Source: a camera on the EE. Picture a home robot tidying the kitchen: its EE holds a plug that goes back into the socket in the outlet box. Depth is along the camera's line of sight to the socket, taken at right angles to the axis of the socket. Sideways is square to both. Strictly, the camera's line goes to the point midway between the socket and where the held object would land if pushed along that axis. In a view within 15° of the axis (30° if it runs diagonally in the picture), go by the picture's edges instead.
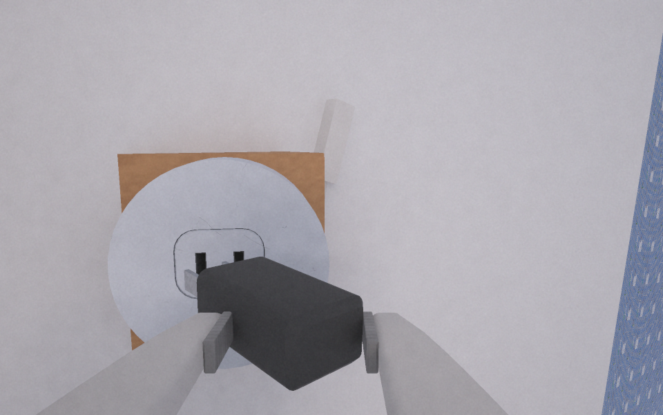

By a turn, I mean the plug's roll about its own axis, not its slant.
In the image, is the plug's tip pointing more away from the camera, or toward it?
Away
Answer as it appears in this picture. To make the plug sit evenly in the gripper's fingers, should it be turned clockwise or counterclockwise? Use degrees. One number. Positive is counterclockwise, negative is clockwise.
+2
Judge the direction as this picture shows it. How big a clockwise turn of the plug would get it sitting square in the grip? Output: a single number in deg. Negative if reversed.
-2
